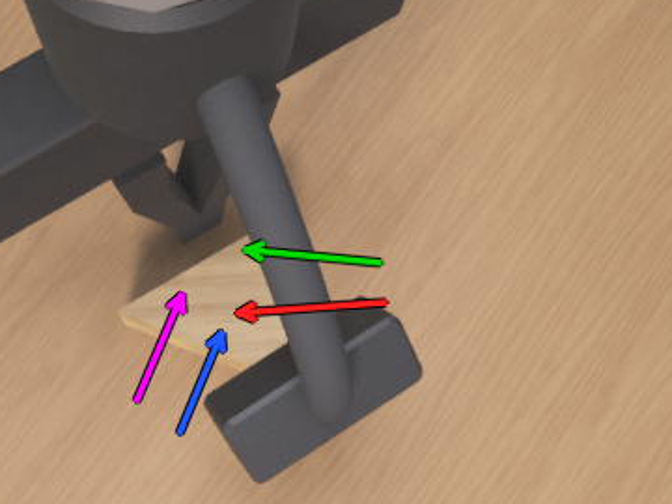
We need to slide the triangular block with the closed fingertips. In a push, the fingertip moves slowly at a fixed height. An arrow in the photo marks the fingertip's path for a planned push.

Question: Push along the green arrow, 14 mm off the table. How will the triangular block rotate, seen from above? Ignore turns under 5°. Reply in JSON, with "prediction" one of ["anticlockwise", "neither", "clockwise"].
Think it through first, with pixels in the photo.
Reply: The push goes from (379, 262) to (246, 250).
In the photo, it goes mostly left.
The center of mass is at (230, 310).
The push's line passes above the center of mass.
Pushing left, above the center of mass, turns it counterclockwise.
Answer: {"prediction": "anticlockwise"}
